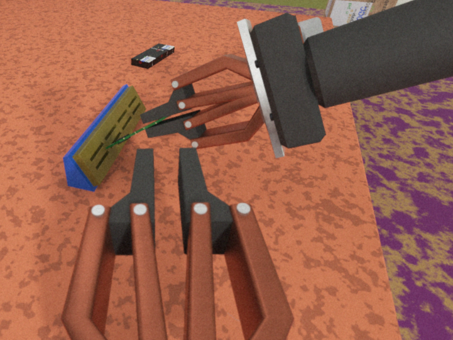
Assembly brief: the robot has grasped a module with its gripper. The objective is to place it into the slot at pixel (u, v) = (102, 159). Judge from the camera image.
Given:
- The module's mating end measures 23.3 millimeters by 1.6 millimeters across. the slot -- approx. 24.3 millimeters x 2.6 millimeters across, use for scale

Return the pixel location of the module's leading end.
[112, 144]
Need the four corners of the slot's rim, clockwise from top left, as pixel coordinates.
[107, 149], [109, 152], [97, 170], [95, 167]
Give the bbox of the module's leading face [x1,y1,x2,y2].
[105, 139, 120, 149]
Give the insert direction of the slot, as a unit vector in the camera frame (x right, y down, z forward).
[-0.83, 0.26, 0.49]
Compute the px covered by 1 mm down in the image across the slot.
1.3
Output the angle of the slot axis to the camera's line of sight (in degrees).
53
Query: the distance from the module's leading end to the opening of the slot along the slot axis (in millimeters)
2
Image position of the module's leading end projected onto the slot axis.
[104, 159]
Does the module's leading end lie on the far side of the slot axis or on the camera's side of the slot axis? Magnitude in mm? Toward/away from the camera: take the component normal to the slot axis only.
18 mm to the far side
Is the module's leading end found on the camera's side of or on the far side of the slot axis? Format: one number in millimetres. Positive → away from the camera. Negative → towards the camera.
18
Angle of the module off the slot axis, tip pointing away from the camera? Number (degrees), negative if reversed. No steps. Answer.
2
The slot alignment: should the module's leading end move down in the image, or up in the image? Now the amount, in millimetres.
9 mm down
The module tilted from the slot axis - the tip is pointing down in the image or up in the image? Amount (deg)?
7 deg down
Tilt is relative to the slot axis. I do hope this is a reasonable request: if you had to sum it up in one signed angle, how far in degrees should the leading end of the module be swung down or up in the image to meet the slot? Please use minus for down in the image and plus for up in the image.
+7°
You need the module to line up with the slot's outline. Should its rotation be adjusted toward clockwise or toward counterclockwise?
It should be adjusted toward counterclockwise.
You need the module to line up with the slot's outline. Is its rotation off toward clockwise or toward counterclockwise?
It's off toward clockwise.
